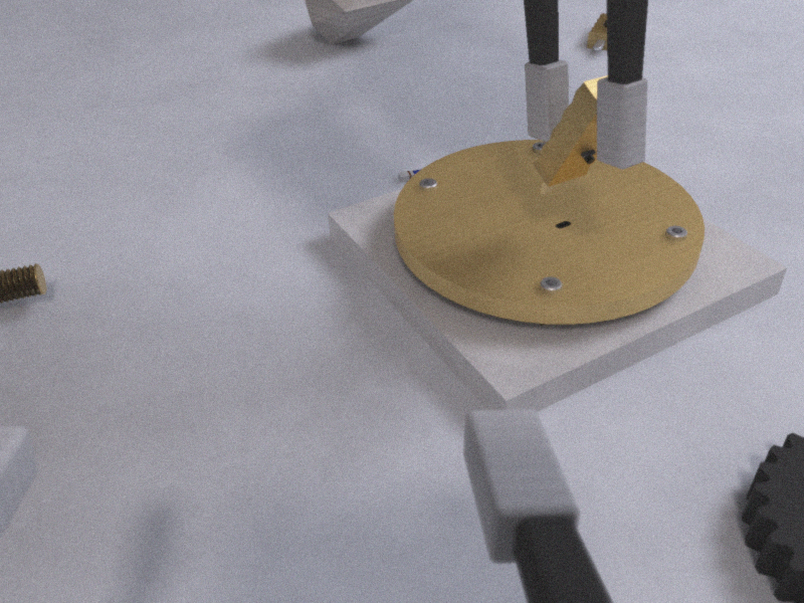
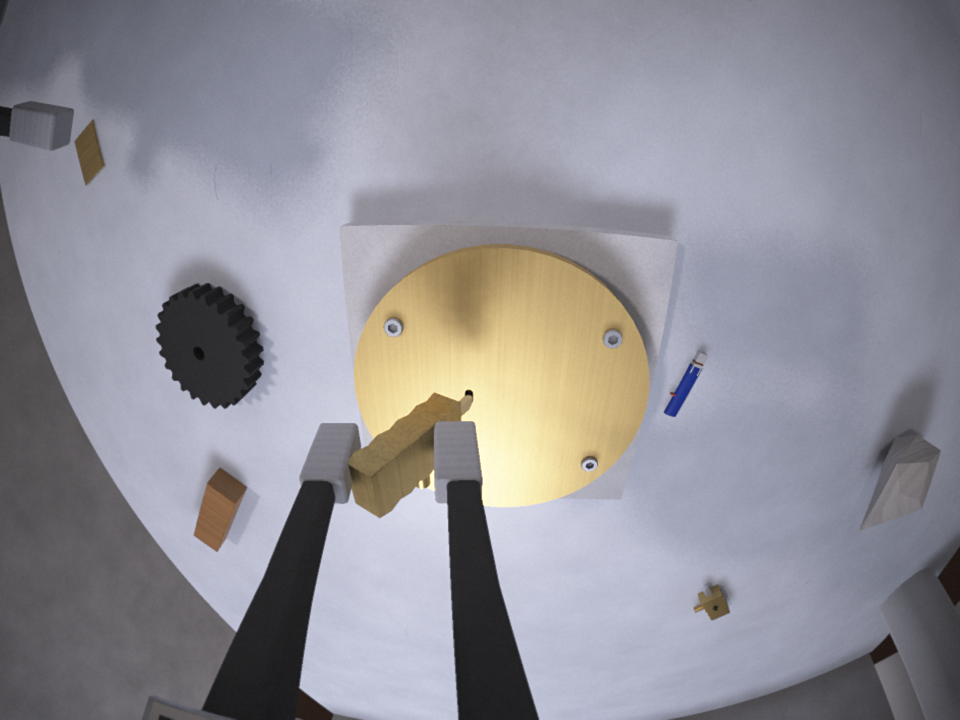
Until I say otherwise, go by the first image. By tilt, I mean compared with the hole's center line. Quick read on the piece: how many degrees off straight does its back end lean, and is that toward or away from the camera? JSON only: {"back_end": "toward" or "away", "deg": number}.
{"back_end": "toward", "deg": 19}

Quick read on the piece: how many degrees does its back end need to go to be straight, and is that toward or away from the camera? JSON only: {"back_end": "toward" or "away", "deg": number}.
{"back_end": "away", "deg": 19}

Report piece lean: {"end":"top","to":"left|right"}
{"end":"top","to":"right"}

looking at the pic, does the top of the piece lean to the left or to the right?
right

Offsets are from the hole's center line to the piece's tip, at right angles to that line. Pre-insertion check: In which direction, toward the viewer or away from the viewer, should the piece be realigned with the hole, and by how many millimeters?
Away from the viewer, 3.2 mm

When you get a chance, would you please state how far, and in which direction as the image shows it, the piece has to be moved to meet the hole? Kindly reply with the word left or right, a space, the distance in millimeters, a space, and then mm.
right 6.3 mm

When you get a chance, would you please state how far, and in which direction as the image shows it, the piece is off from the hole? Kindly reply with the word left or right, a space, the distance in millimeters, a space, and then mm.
left 6.3 mm
